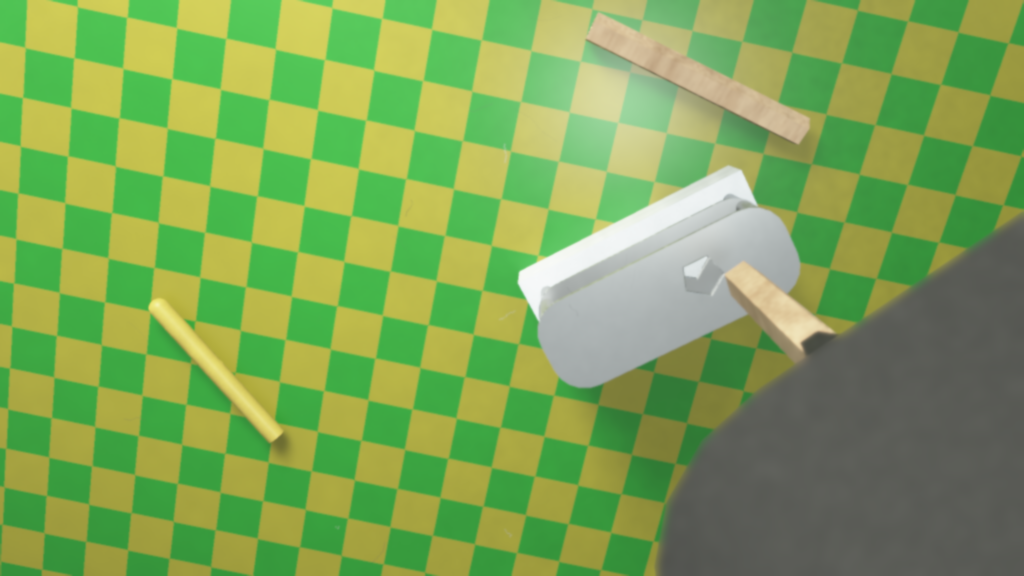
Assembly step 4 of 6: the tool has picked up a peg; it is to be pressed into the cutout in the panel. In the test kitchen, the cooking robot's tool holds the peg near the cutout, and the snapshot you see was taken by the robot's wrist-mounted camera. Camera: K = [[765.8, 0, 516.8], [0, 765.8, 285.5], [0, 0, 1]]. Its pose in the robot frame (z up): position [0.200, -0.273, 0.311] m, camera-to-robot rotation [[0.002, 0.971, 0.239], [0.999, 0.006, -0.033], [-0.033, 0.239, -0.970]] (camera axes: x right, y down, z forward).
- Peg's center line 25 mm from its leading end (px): (766, 301)
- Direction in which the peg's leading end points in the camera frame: [0.03, -0.24, 0.97]

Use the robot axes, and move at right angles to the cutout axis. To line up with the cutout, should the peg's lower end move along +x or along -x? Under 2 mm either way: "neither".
+x
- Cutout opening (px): (702, 277)

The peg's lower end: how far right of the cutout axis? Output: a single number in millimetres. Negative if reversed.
8

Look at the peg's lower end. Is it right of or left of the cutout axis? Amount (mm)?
8 mm right

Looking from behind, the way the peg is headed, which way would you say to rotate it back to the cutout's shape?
Clockwise.

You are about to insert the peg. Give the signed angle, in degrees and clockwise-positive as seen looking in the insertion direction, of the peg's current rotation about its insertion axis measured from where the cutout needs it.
-10°

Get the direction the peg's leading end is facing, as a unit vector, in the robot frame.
[0.00, 0.00, -1.00]
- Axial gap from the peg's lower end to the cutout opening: 18 mm

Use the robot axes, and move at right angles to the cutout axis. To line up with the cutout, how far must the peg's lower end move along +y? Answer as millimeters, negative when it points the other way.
-8

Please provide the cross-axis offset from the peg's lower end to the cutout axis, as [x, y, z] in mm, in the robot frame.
[3.4, -8.3, 0.0]
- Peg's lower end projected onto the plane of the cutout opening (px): (728, 266)

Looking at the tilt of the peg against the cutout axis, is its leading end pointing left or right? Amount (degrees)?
0°

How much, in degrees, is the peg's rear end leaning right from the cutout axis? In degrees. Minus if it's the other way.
0
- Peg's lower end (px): (742, 279)

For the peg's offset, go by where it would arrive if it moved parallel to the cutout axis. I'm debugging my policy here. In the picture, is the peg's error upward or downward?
Upward
